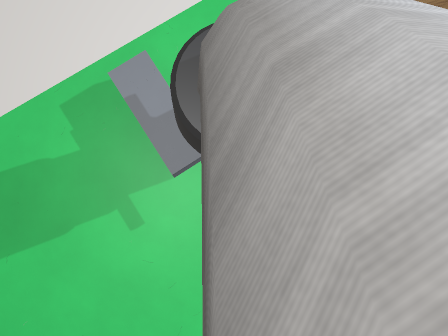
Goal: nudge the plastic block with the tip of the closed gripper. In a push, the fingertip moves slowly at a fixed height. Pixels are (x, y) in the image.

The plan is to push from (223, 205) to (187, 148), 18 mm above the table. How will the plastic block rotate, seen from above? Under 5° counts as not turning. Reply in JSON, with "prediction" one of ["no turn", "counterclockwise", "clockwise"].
{"prediction": "no turn"}
